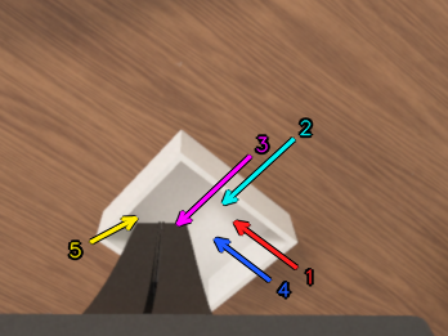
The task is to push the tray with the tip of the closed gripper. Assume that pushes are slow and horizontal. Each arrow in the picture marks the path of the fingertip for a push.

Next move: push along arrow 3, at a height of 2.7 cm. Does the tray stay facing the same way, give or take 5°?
No
